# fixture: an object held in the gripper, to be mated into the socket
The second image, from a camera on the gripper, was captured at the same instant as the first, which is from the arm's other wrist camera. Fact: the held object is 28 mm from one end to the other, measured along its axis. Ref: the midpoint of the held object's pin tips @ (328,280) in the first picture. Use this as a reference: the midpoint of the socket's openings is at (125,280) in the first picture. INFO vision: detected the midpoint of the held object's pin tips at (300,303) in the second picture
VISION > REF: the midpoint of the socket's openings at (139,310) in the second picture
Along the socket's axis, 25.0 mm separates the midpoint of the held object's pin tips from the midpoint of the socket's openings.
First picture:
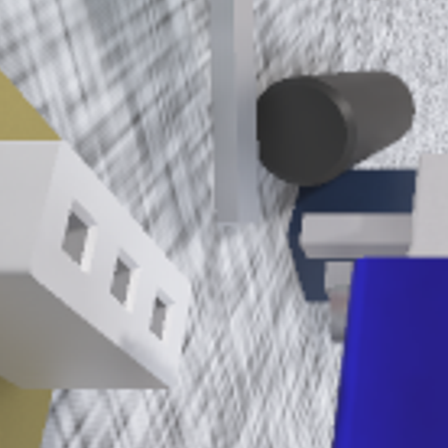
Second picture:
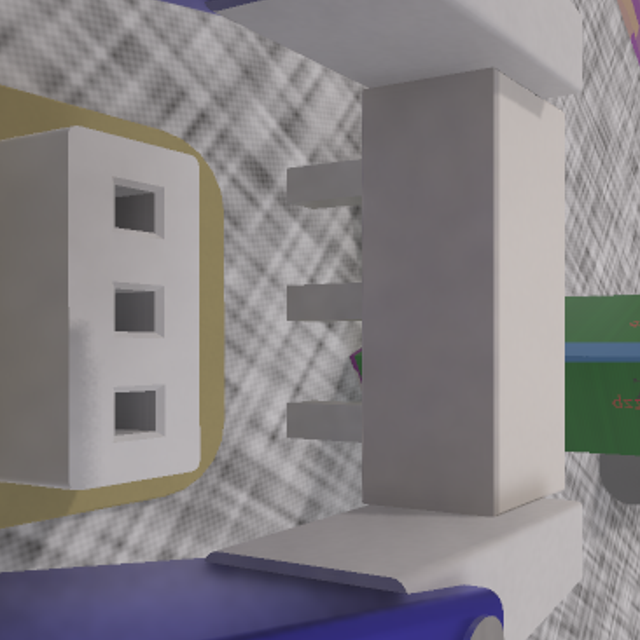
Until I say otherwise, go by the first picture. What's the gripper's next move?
It's lined up and straight, so guide it straight in.
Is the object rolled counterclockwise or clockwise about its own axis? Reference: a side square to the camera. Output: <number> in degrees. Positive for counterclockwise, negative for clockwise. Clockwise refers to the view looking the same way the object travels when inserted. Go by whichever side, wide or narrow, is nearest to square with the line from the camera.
-24
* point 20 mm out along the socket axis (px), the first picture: (287,280)
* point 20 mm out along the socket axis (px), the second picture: (265,306)
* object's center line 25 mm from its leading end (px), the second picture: (509,297)
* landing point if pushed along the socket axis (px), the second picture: (139,309)
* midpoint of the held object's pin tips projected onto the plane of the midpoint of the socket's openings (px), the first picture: (125,280)
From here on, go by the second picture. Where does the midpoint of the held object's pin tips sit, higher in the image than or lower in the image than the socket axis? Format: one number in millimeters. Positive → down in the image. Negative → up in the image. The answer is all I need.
0
